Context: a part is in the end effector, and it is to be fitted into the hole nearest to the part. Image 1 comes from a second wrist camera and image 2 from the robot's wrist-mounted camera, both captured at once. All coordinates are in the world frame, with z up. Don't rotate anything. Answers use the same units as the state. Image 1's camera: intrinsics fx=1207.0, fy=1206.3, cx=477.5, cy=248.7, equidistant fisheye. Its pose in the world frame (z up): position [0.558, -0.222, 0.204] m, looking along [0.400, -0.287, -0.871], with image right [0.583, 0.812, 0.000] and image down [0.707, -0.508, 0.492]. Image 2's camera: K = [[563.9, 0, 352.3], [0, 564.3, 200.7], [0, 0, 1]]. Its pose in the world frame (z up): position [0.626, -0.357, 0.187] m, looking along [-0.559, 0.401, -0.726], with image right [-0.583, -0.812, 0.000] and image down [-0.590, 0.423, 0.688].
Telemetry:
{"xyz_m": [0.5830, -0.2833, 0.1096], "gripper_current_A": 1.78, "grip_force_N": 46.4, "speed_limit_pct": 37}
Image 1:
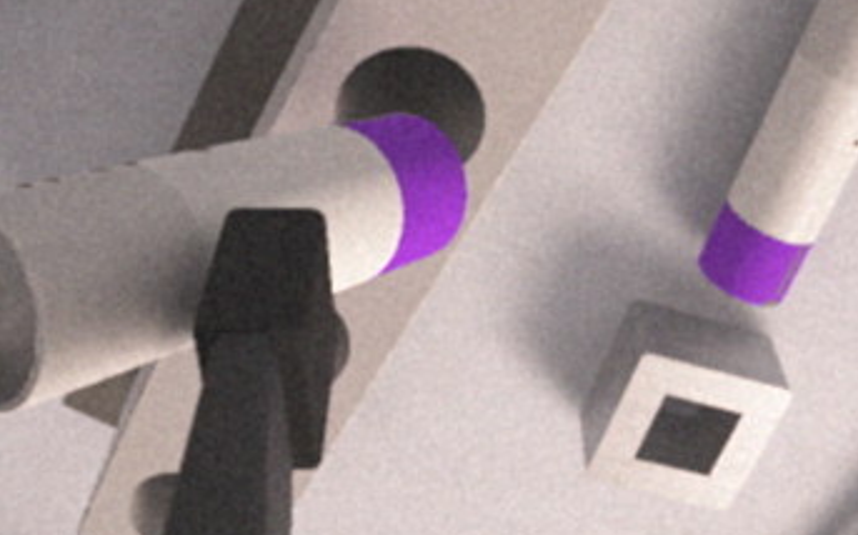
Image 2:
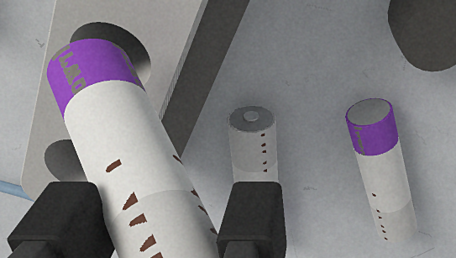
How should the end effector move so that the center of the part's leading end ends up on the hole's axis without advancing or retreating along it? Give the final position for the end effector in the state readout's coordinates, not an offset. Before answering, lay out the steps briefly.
Now at [0.5830, -0.2833, 0.1096]
Move by [-0.0032, 0.0024, 0.0000]
x: 0.5830 - 0.0032 = 0.5798
y: -0.2833 + 0.0024 = -0.2809
z: 0.1096 + 0.0000 = 0.1096
Final answer: [0.5798, -0.2809, 0.1096]
